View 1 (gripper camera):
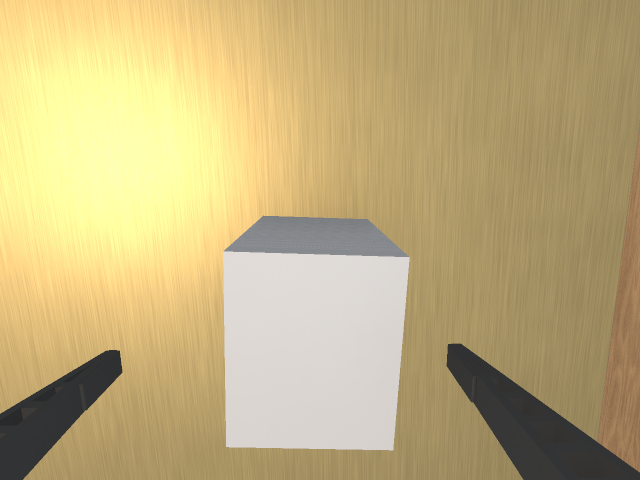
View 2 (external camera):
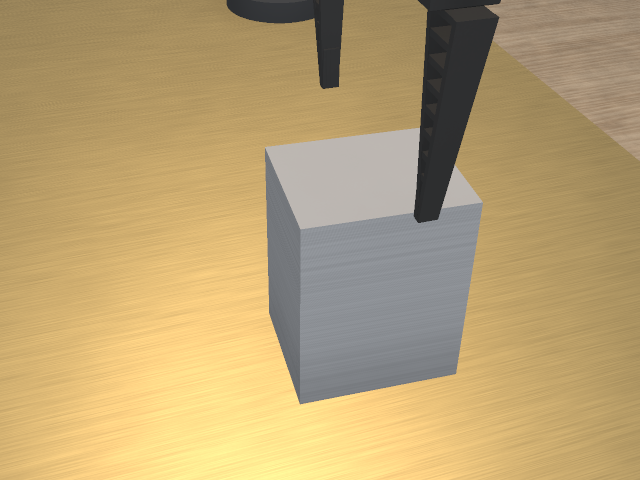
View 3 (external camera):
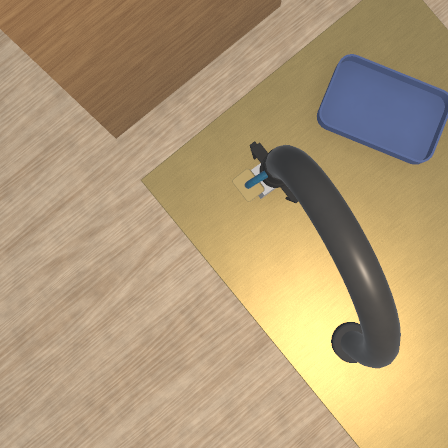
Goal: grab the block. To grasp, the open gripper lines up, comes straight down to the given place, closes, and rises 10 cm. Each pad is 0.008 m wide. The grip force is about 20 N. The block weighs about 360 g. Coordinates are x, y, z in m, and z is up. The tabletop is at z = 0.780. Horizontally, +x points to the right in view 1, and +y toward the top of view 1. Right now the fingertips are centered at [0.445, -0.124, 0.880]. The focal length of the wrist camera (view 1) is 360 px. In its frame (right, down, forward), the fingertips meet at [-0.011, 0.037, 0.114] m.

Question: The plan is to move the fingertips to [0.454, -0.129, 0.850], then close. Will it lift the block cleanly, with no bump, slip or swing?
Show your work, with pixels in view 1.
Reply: Open fingertips: [185, 333] and [440, 329]
Their height above the table: 0.070 m
Way in: clear.
The fingers overlap it by 0.023 m from their tips.
Width at the pads: 0.060 m
Once gripped, the pads press on it head-on.
Weight: about 360 g
Center of mass: [313, 306], 0.002 m horizontally from the middle of where it's gripped
The pads can hold that.
Answer: Yes
